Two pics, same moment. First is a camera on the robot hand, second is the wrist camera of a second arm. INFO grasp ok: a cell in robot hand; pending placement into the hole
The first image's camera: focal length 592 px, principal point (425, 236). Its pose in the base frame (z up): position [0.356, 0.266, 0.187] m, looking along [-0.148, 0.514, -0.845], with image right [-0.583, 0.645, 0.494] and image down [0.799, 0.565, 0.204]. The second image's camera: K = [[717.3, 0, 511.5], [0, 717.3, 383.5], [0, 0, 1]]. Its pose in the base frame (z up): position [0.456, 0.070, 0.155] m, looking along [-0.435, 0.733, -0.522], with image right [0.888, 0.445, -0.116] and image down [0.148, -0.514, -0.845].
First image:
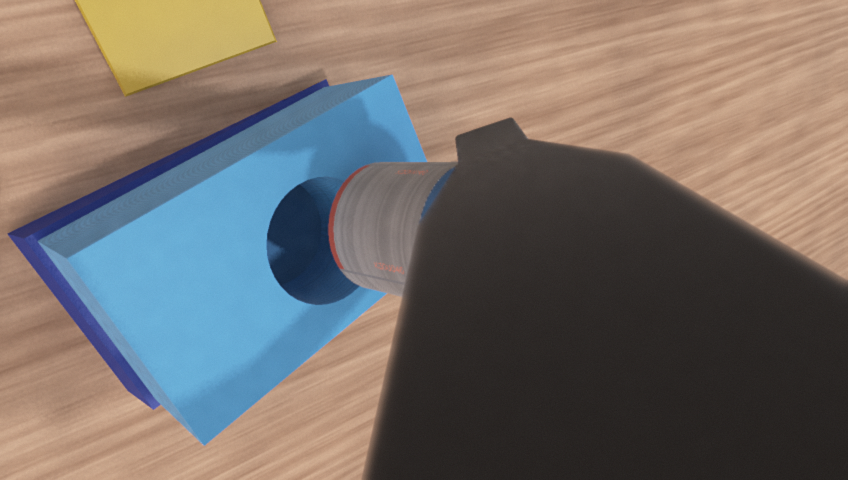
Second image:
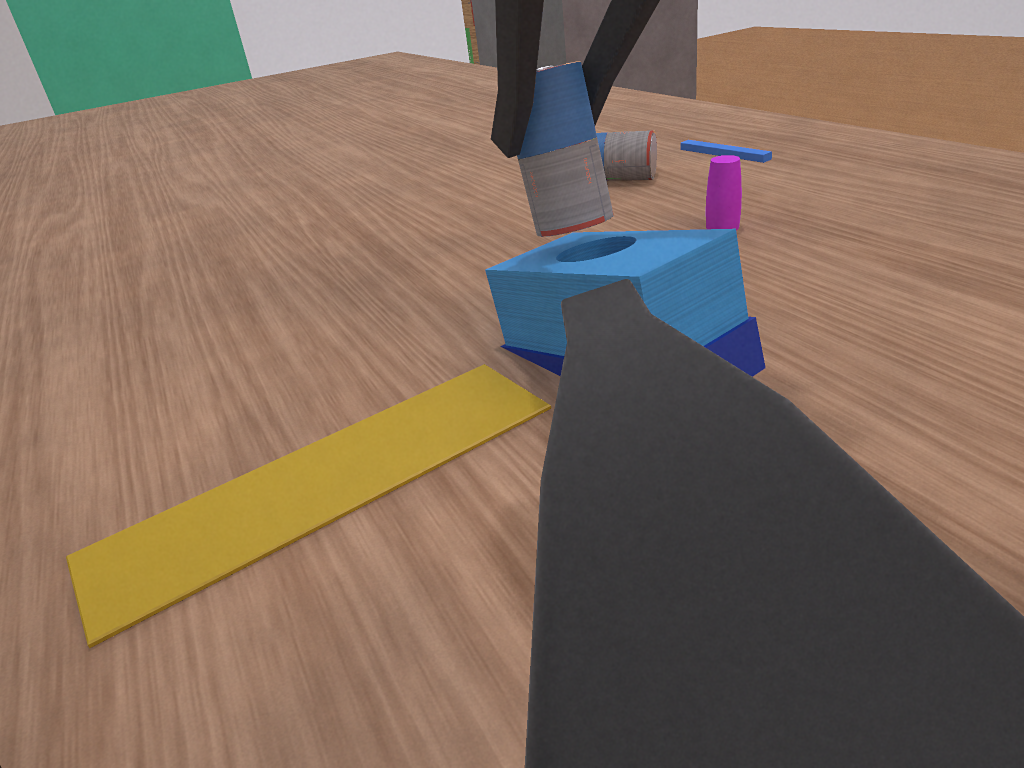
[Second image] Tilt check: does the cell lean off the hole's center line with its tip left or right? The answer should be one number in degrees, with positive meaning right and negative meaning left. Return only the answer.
+0.5
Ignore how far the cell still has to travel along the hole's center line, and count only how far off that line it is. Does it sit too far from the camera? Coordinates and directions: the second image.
Yes.
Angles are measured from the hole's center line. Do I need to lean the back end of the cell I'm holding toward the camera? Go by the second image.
Yes.
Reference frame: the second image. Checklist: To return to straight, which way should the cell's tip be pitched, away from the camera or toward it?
The tip should be pitched 2.3° away from the camera.
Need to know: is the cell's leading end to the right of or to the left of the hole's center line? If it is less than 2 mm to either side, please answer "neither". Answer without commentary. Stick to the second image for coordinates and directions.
Left
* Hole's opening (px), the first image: (326, 241)
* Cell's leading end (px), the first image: (380, 226)
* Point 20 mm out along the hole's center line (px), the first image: (371, 249)
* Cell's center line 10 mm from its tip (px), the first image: (406, 229)
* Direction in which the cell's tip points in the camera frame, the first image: [-0.68, -0.09, 0.72]
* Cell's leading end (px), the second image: (575, 225)
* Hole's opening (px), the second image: (595, 248)
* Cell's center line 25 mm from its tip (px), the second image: (561, 165)
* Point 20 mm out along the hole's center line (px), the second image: (585, 200)
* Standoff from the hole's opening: 9.5 mm
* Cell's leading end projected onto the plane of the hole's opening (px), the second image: (579, 247)
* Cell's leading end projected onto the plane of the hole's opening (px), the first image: (360, 223)
